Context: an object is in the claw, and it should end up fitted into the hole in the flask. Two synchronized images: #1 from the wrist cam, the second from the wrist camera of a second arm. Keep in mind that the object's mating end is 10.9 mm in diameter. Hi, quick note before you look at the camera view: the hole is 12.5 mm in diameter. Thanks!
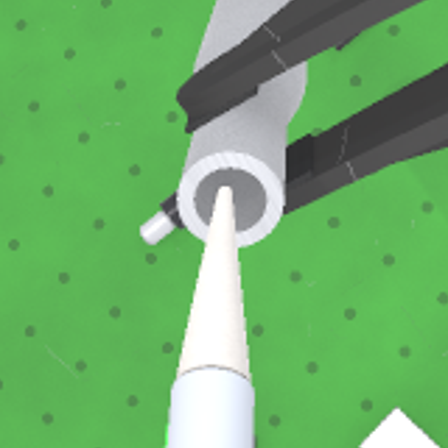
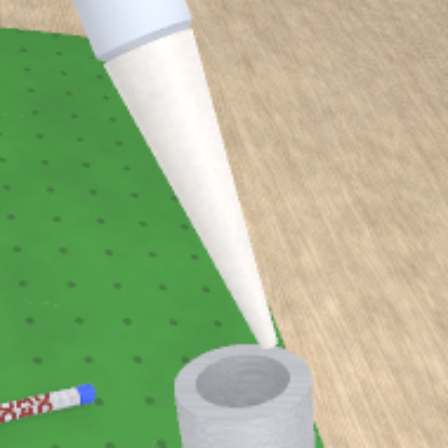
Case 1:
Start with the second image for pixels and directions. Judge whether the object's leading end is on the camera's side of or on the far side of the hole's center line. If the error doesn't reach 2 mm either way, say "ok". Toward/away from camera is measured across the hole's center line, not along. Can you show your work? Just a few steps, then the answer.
The second image: tip at [269, 345], hole at [242, 380]
The first image: tip at [225, 190], hole at [230, 200]
Let g be the gap along the axis, d the offset away from the second image's camera, and s the offset to the right in the second image
s ≈ 3.8 mm
In the second image it looks 4.0 mm out along the axis: 0.83 g + 0.55 d - 0.01 s = 4.0
In the first image it looks -1.1 mm across the axis (right is positive): -0.66 d - 0.75 s = -1.1
Solving: g = 6.6 mm, d = -2.7 mm
=> camera's side
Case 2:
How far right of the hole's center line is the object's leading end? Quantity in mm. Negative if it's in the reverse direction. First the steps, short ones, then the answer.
Tip at [269, 345], hole at [242, 380]
Gap along the axis ≈ 6.6 mm
Pushed straight in, it lands at [272, 388]
Its miss has a component of 29.4 px right
Scale that way ≈ 7.7 px/mm
Offset = 29.4 / 7.7 = 3.8 mm
=> 3.8
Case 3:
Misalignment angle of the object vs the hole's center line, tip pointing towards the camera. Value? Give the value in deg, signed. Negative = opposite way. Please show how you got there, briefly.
If it were straight, the object would be seen about 58° from end-on
It's seen about 73° from end-on
Its back end leans 73 - 58 = 15° away from the camera, so its tip points towards the camera
=> 15
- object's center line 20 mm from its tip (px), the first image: [219, 281]
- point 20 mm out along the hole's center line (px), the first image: [222, 250]
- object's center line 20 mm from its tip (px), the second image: [209, 198]
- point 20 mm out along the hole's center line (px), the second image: [229, 242]
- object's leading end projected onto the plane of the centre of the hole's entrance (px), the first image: [227, 175]
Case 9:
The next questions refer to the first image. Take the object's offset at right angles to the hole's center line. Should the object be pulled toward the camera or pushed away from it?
pushed
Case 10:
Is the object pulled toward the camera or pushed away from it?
pulled
